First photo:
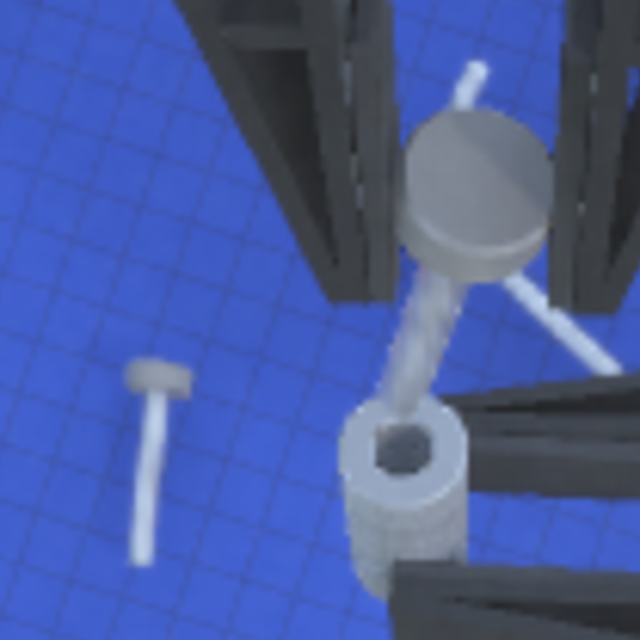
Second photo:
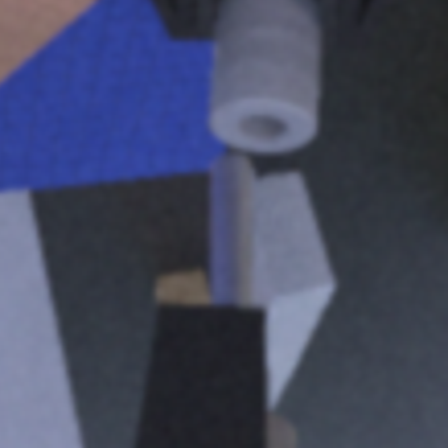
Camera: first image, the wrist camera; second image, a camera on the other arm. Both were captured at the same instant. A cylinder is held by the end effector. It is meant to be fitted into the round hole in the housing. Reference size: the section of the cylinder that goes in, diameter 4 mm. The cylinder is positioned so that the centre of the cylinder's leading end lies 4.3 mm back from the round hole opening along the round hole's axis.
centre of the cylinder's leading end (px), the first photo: (402, 392)
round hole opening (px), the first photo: (402, 447)
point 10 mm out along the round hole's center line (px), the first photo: (397, 388)
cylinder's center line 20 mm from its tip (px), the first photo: (443, 279)
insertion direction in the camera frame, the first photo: [-0.02, 0.36, 0.93]
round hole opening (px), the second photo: (262, 129)
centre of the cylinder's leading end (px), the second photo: (231, 165)
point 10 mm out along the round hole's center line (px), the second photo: (256, 217)
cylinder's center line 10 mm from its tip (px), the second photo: (232, 246)
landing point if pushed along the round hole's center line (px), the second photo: (234, 128)
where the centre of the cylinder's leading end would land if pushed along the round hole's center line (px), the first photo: (404, 417)
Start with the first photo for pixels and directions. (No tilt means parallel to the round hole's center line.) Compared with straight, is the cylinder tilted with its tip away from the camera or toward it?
It's tilted with its tip away from the camera.
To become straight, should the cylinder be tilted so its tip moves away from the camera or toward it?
It should be tilted so its tip moves toward the camera.
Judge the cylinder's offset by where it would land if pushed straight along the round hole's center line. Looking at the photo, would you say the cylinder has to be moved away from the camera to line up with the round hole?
No
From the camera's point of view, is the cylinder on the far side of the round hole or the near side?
The far side
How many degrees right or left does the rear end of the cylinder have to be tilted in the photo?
10.3° left.
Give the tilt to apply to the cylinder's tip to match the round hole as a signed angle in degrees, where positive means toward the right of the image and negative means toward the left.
+10.3°
